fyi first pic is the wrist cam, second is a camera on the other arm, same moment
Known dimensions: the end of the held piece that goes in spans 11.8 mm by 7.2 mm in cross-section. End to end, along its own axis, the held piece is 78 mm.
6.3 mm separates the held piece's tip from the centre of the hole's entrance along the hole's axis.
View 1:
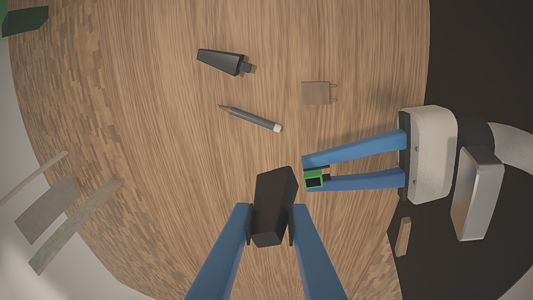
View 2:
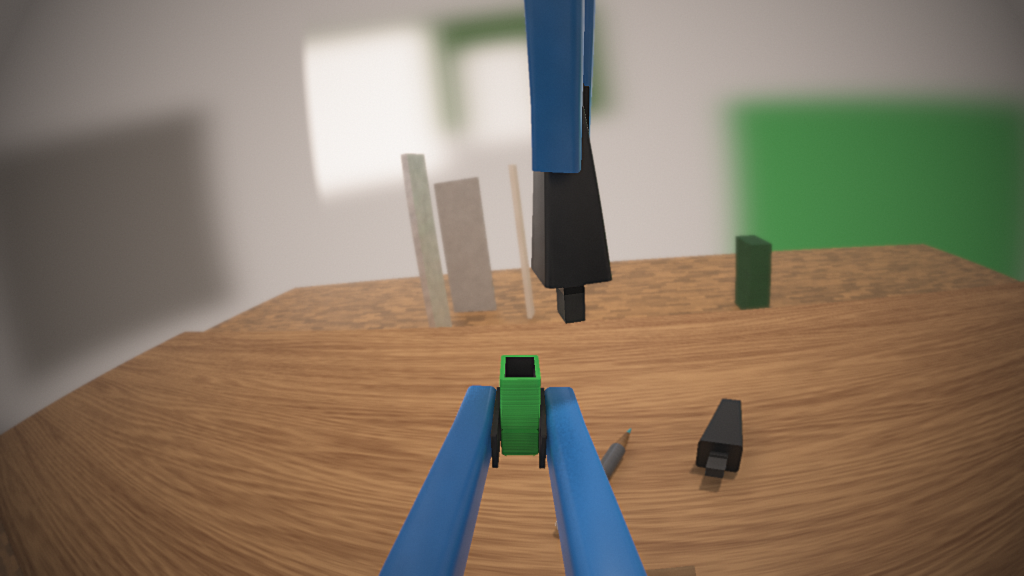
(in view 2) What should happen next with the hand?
Tilt the held piece's back end 5° right and 2° away from the camera, pivoting on its tip. Twist it 8° clockwise, as seen from its back end. Move the held piece 16.1 mm left and 27.5 mm towards the camera. Then guide it straight in.
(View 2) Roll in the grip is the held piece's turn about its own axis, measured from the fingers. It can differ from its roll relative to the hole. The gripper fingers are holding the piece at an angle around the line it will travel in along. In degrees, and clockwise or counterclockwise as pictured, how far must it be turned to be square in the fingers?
23 degrees, clockwise
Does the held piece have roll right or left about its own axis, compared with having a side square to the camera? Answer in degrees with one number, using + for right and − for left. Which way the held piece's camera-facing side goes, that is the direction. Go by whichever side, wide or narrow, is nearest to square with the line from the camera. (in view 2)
14
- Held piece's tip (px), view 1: [279, 171]
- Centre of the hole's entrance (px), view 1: [313, 182]
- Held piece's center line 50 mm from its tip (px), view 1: [272, 209]
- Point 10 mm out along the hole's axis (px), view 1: [313, 188]
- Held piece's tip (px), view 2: [571, 316]
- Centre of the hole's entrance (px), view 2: [519, 366]
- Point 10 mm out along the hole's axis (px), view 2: [520, 335]
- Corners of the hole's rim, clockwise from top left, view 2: [505, 356], [533, 356], [535, 377], [504, 377]
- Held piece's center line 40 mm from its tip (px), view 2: [564, 203]
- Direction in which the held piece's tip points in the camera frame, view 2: [0.08, 0.95, 0.31]
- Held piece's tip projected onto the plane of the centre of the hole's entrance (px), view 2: [570, 333]
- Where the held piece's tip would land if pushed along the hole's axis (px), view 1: [280, 168]
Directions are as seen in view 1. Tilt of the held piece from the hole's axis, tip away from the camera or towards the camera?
Towards
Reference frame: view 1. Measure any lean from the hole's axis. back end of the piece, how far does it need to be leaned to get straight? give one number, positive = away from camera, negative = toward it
-4°
